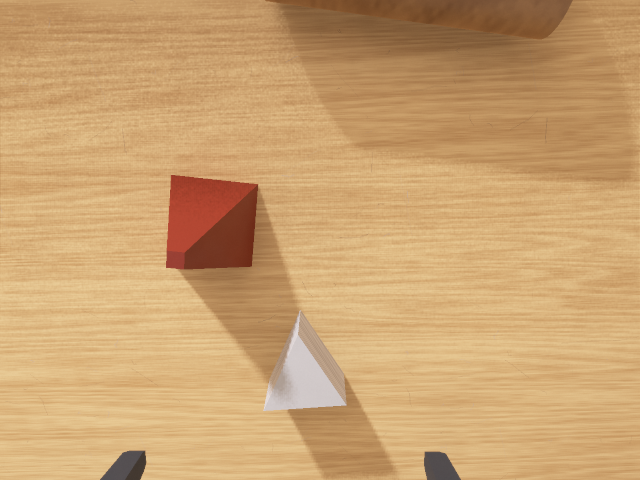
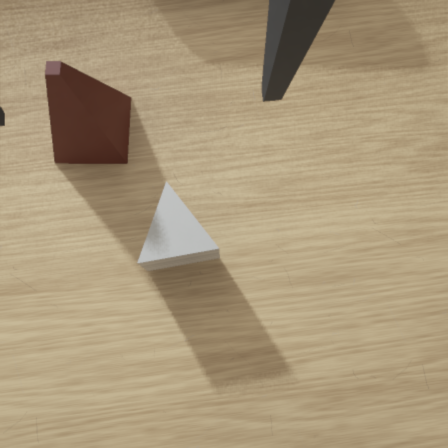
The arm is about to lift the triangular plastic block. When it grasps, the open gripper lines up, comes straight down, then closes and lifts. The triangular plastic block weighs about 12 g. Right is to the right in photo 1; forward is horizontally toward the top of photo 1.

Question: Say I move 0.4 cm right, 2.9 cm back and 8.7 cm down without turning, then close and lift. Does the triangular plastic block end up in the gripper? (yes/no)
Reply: yes

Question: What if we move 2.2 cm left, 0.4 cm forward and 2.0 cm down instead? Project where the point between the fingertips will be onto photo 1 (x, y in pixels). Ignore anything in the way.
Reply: (213, 399)

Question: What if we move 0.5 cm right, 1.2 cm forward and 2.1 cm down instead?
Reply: (306, 371)

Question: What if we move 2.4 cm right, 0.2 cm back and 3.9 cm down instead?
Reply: (365, 382)

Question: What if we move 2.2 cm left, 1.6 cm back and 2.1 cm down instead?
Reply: (218, 456)
